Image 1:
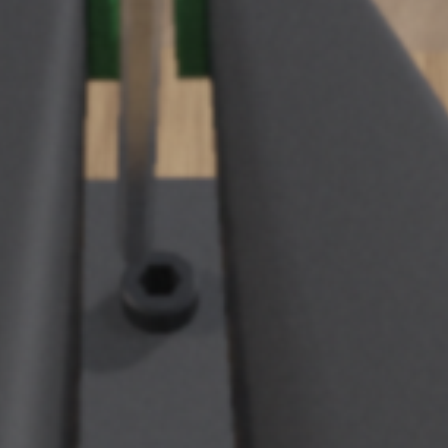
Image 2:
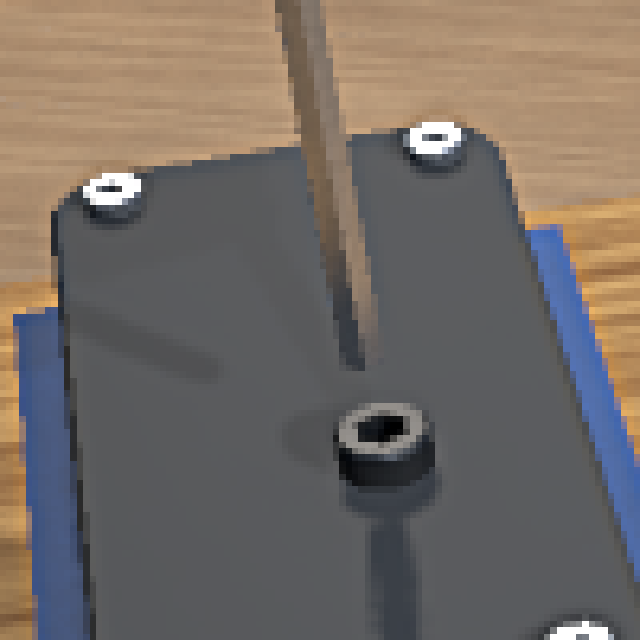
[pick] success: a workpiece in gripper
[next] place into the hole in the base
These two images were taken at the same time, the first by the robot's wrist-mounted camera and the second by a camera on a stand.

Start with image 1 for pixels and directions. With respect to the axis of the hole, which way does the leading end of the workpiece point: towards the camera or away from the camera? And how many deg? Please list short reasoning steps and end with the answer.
Leading end at (134, 250)
20 mm back along its center line: (138, 93)
If it were straight, that would be at (128, 88)
The difference has a component of 4.5 px towards the camera
At about 8.93 px/mm, that's 4.5 / 8.93 = 0.5 mm
Its top leans asin(0.5 / 20) = 1° that way, so its leading end points away from the camera
Answer: Away, 1°
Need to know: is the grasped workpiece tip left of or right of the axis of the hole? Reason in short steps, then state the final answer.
Leading end at (134, 250), hole at (159, 279)
Gap along the axis ≈ 4.8 mm
Pushed straight in, it lands at (135, 284)
Its miss has a component of 24.4 px left
Scale that way ≈ 11.02 px/mm
Offset = 24.4 / 11.02 = 2.2 mm
Answer: Left
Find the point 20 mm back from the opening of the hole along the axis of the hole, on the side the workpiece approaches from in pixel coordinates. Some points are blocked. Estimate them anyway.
(156, 124)
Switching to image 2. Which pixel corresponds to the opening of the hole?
(382, 428)
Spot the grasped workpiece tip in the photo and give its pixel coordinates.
(363, 359)
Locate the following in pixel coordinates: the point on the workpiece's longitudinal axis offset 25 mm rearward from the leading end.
(309, 64)
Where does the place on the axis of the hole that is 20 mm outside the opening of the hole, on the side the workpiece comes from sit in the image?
(346, 193)
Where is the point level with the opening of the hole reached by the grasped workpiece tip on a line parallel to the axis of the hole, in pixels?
(371, 412)
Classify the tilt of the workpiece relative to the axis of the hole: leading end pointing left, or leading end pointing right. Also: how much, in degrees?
Right, 1°
